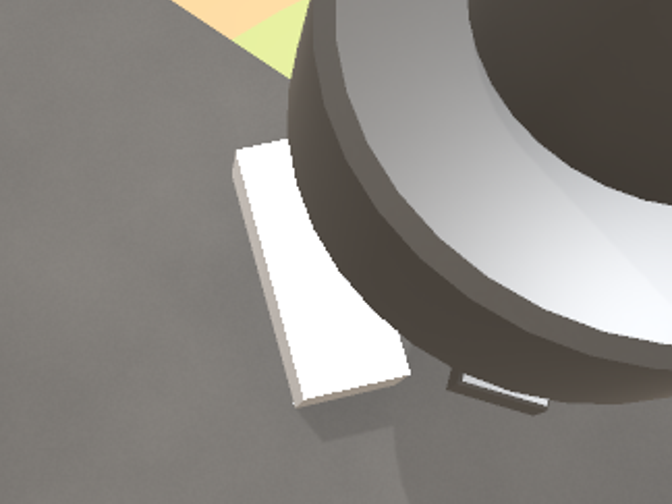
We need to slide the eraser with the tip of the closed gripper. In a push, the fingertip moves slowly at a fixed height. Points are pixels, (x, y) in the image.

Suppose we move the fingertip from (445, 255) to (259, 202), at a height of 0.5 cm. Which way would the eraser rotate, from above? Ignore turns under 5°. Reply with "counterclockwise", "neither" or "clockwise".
counterclockwise
